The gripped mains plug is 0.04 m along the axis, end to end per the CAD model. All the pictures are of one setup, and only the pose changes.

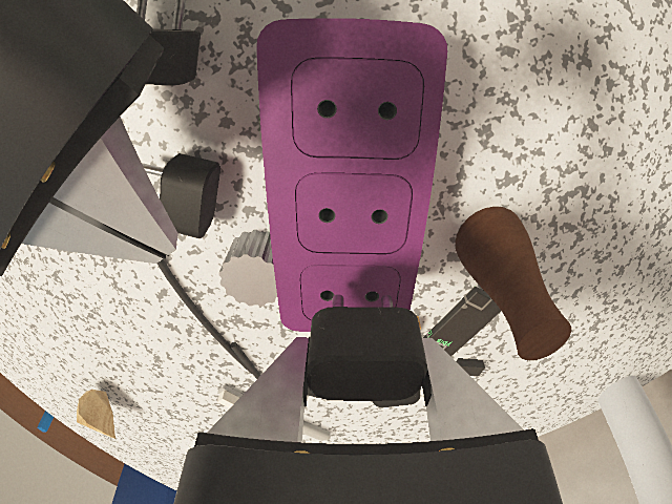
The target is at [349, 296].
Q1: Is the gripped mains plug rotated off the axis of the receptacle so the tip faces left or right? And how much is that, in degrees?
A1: 0 degrees

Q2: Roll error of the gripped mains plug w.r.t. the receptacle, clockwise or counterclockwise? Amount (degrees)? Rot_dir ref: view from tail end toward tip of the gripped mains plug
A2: 0 degrees

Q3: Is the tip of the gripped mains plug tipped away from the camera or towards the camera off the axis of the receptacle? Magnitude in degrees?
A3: 0 degrees

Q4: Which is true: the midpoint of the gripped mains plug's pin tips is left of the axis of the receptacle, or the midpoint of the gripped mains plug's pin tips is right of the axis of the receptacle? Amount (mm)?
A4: Right, 5 mm

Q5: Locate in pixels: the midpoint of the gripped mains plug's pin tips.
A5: [362, 298]

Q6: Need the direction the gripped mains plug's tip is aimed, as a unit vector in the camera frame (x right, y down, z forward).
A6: [0.02, -0.57, 0.82]

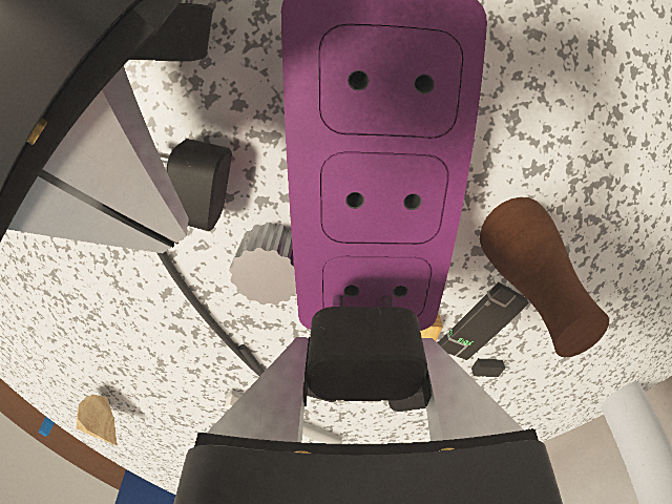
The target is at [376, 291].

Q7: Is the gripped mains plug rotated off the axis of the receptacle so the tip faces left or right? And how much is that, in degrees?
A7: 0 degrees

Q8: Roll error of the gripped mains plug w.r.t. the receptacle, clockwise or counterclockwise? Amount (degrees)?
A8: 0 degrees

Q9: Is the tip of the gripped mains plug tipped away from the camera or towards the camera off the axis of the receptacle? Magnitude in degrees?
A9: 0 degrees

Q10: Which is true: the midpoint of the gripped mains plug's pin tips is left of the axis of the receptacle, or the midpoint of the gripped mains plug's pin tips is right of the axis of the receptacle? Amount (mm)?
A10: Left, 6 mm

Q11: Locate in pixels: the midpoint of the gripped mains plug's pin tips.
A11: [362, 298]

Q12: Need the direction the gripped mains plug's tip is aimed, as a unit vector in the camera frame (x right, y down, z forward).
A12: [0.02, -0.56, 0.82]

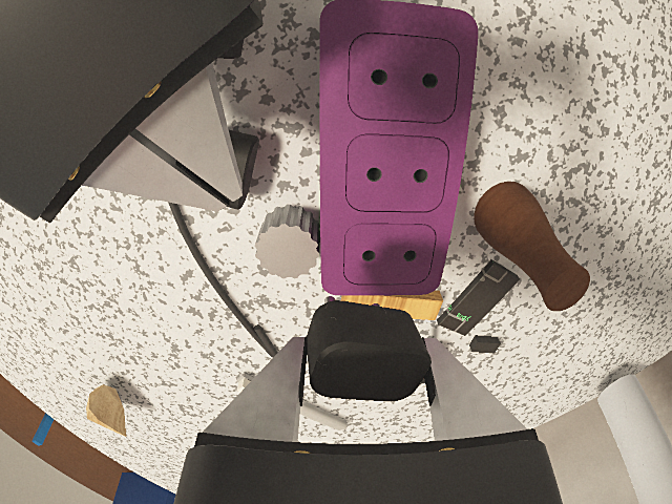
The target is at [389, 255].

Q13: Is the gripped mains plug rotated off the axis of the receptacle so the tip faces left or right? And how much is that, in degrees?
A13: Left, 7 degrees

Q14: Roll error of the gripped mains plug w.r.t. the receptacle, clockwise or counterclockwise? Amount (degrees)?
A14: Clockwise, 16 degrees

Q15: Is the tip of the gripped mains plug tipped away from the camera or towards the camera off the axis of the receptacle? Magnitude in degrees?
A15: Away, 4 degrees

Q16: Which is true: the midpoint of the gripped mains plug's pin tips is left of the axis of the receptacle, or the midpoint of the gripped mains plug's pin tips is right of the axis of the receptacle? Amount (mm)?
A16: Left, 19 mm

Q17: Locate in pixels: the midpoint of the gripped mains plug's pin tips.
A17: [352, 303]

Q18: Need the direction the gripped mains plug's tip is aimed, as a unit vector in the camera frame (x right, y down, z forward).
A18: [-0.12, -0.46, 0.88]

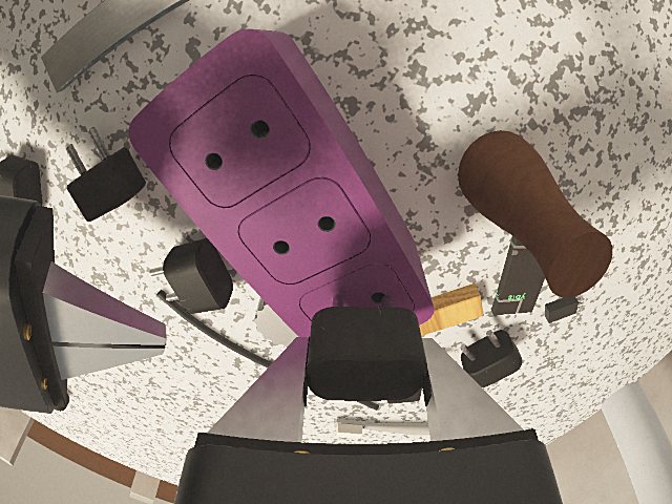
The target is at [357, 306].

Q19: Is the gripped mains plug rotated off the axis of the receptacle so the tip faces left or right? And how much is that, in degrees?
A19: 0 degrees

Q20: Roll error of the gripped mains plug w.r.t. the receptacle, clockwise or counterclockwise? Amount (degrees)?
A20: Clockwise, 32 degrees

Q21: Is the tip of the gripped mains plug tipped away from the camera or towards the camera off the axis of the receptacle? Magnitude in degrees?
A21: 0 degrees

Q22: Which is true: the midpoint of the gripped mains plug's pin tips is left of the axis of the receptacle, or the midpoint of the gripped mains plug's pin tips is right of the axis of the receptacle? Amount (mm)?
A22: Right, 2 mm

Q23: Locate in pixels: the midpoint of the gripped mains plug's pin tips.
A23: [362, 298]

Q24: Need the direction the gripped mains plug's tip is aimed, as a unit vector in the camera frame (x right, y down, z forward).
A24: [0.02, -0.56, 0.82]

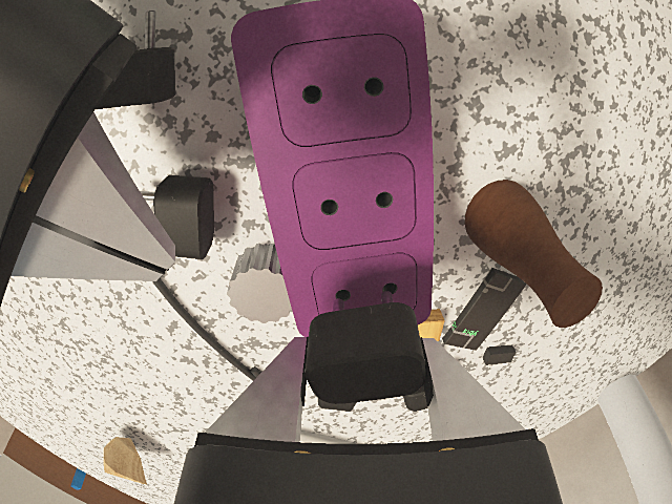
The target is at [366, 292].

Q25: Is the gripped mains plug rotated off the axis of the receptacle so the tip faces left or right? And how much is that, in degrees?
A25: Right, 4 degrees

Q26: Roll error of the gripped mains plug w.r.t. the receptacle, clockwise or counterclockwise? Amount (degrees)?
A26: Counterclockwise, 5 degrees

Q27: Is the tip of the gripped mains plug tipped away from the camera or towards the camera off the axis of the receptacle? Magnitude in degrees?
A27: Towards, 2 degrees

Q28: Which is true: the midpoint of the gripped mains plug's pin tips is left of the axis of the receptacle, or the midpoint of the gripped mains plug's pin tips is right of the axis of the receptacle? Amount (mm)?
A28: Left, 2 mm

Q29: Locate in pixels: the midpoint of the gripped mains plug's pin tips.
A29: [362, 298]

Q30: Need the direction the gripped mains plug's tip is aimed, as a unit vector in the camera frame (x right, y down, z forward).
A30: [0.02, -0.56, 0.82]

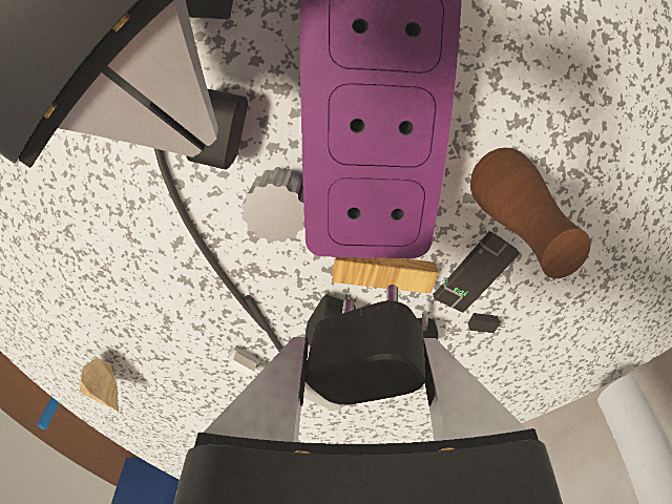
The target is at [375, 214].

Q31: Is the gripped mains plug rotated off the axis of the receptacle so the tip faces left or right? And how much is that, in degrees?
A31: Right, 6 degrees

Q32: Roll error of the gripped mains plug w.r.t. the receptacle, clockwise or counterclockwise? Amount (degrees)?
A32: Counterclockwise, 32 degrees

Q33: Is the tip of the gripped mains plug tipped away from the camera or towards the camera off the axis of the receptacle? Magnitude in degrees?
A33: Towards, 4 degrees

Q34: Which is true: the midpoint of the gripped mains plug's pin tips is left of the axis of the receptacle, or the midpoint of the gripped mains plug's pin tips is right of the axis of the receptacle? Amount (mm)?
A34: Left, 6 mm

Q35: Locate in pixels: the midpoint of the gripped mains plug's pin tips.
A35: [370, 295]

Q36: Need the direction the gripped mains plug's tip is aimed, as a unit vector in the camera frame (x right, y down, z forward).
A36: [0.12, -0.63, 0.77]

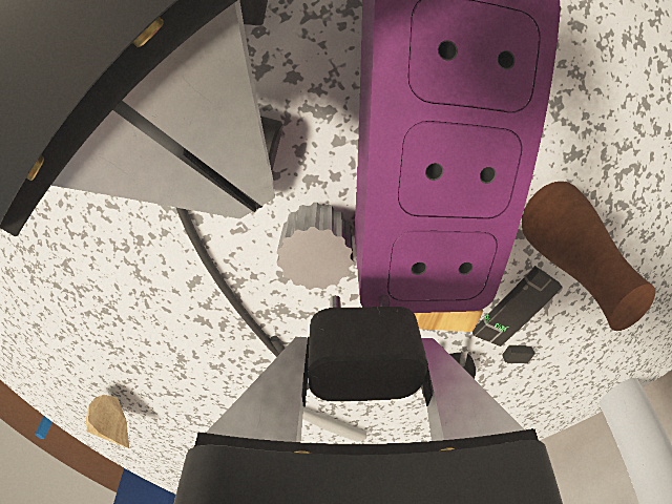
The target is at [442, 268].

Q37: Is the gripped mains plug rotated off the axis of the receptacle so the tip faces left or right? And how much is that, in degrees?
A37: Left, 1 degree

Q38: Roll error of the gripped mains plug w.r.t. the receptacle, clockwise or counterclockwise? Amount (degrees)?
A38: 0 degrees

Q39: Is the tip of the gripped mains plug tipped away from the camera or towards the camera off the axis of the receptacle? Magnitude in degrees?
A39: 0 degrees

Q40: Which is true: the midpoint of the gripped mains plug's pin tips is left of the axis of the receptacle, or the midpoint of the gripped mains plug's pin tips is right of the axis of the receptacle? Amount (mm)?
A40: Left, 34 mm

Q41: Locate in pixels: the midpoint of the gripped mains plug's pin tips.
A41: [359, 298]

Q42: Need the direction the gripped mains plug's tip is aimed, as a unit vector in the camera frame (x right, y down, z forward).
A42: [-0.02, -0.57, 0.82]

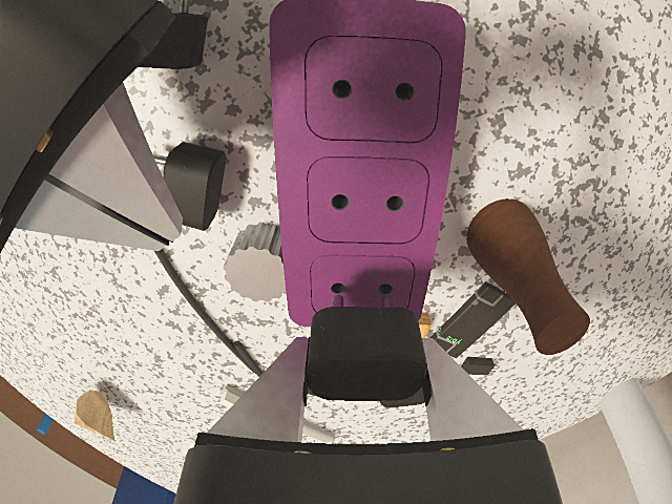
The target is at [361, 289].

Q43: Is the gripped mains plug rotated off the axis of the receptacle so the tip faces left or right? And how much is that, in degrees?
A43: 0 degrees

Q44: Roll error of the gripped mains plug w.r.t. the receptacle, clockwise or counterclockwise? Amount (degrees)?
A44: 0 degrees

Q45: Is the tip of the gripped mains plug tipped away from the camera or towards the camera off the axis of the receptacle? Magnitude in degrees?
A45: 0 degrees

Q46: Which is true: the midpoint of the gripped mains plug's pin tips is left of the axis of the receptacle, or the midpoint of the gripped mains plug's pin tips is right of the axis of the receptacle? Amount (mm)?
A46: 0 mm

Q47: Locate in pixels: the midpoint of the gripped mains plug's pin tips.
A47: [362, 298]

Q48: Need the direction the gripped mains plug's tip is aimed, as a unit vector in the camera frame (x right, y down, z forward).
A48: [0.02, -0.56, 0.82]
